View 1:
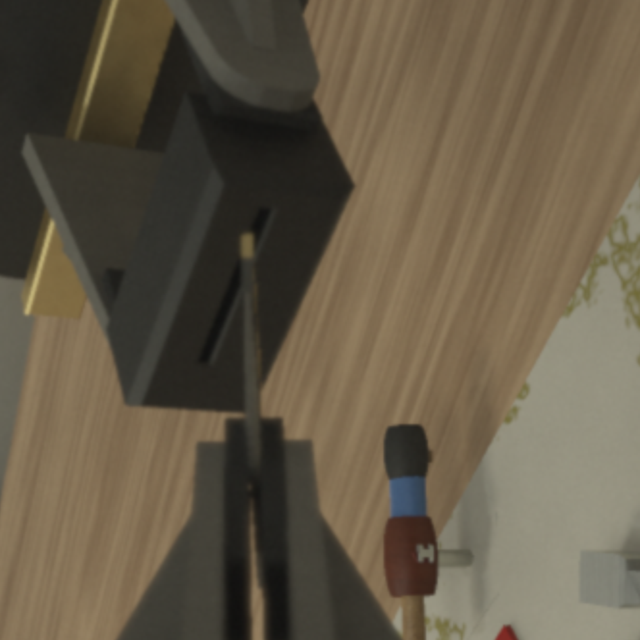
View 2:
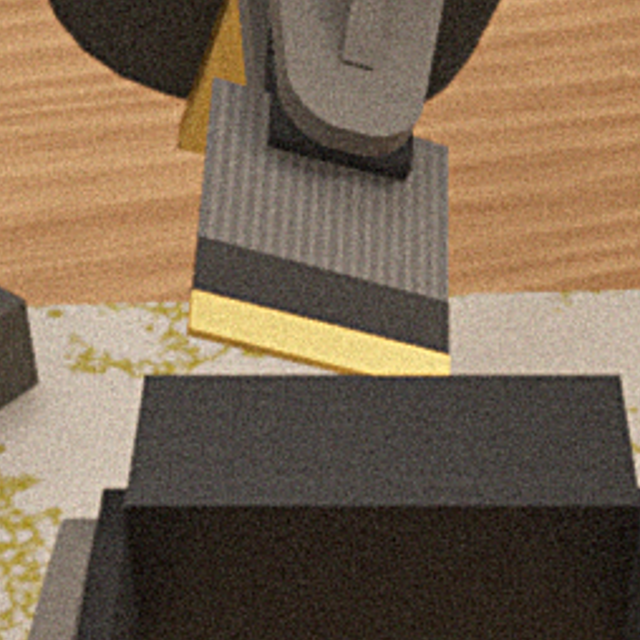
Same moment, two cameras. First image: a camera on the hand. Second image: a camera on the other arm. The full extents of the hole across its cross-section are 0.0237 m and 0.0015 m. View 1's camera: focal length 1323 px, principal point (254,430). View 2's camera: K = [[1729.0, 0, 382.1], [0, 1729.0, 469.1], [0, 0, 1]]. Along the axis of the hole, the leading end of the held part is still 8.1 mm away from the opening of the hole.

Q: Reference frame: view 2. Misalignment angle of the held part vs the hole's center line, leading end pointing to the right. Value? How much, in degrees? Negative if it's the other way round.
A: 0
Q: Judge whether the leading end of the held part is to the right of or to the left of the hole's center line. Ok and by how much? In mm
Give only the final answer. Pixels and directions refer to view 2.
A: Left, 2.5 mm
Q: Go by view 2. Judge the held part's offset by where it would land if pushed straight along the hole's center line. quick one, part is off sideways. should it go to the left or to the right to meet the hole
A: to the right
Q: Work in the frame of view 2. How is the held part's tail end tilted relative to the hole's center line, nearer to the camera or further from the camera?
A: Nearer
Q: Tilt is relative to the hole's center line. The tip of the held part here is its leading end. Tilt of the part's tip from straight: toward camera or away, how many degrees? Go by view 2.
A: Away, 14°
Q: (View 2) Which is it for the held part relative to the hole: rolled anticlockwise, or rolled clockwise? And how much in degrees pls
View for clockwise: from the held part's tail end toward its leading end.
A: Anticlockwise, 22°
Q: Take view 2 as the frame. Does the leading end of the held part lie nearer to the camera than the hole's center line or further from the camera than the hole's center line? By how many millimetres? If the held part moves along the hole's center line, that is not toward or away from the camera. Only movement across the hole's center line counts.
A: Nearer, 0.6 mm
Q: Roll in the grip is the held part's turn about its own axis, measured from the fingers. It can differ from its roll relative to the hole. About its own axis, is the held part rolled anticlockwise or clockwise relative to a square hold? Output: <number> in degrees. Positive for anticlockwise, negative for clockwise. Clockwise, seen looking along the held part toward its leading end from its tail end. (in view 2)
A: 2
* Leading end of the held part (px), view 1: (252,319)
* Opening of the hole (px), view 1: (234,290)
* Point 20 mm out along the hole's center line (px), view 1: (277,410)
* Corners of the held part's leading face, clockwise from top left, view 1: (241,234), (252,234), (261,395), (252,395)
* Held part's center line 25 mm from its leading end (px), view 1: (254,479)
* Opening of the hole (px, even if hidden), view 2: (348,434)
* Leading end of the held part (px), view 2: (320,364)
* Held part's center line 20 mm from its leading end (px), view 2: (329,188)
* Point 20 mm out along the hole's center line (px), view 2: (352,286)
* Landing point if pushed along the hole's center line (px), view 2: (318,428)
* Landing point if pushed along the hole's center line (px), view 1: (235,273)
